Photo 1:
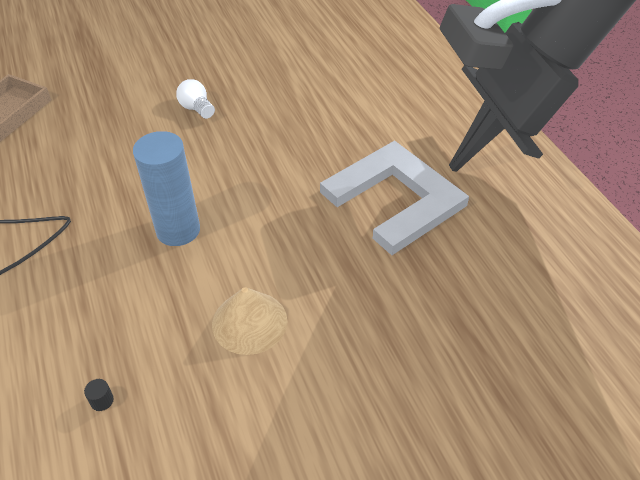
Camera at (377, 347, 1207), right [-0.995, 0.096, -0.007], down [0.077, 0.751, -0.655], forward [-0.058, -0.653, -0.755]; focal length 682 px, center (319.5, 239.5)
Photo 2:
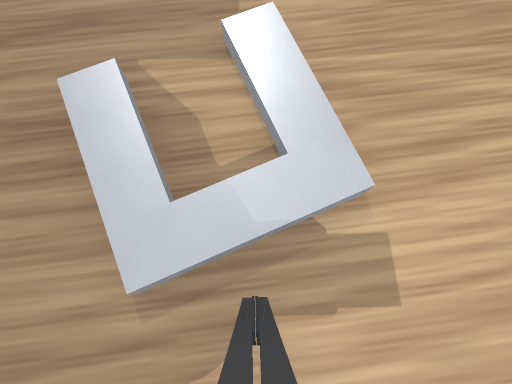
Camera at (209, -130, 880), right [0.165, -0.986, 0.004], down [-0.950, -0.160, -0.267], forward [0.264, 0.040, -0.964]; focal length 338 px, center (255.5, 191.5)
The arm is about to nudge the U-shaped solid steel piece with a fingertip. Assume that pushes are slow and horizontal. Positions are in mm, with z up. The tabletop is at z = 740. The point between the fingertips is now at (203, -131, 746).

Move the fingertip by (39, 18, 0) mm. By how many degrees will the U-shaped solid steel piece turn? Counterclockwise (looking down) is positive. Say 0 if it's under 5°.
0

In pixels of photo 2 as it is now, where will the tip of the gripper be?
(228, 197)

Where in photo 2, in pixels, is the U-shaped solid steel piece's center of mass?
(217, 150)

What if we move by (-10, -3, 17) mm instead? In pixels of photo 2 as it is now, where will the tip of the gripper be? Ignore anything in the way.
(259, 340)
